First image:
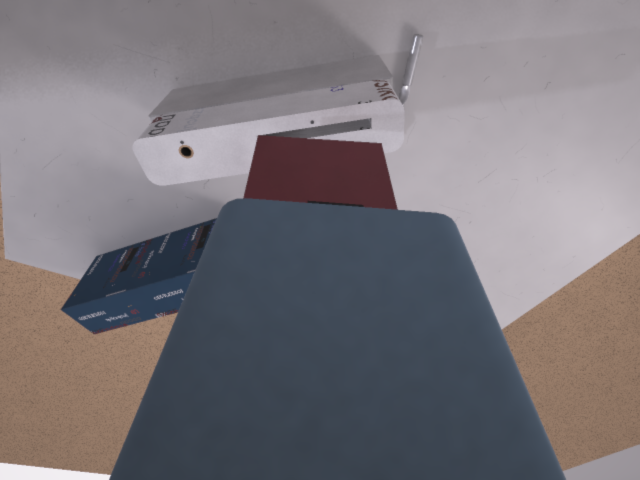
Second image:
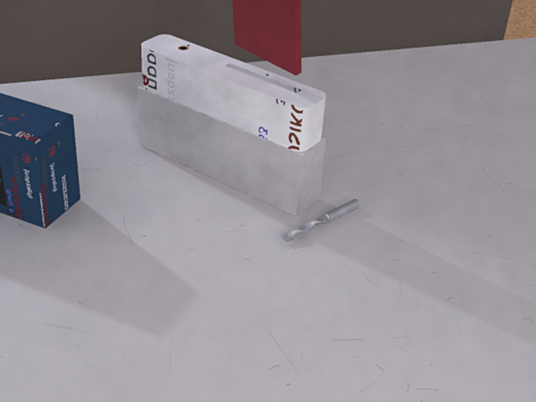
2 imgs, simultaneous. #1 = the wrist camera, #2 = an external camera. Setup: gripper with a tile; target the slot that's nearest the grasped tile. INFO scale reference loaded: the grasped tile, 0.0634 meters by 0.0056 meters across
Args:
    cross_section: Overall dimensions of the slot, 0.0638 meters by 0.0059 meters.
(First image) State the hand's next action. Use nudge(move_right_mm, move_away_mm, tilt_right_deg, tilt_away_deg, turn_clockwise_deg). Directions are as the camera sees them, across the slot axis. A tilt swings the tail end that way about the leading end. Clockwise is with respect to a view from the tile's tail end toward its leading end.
nudge(-2.9, 0.4, 2, -6, -12)
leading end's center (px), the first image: (320, 143)
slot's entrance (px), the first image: (313, 132)
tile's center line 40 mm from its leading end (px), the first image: (320, 192)
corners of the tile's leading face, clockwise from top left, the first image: (257, 134), (381, 142), (379, 152), (258, 144)
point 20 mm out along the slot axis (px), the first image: (314, 148)
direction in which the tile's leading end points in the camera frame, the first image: [0.00, -0.72, 0.69]
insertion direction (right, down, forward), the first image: [-0.03, -0.65, 0.76]
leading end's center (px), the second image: (267, 58)
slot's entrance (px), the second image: (262, 77)
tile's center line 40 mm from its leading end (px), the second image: (265, 5)
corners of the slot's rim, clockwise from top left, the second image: (224, 65), (229, 63), (302, 90), (297, 93)
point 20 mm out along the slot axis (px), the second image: (264, 51)
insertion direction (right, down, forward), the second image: [-0.06, 0.82, 0.57]
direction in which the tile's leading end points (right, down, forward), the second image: [0.03, 0.79, 0.61]
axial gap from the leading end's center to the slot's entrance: 1.58 cm
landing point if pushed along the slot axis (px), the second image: (265, 79)
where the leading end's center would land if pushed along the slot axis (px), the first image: (319, 131)

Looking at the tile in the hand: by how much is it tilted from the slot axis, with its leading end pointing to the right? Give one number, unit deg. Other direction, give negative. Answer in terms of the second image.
+5

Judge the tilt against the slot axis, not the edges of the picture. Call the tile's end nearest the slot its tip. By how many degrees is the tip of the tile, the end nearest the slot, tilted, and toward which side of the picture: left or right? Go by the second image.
5° to the right
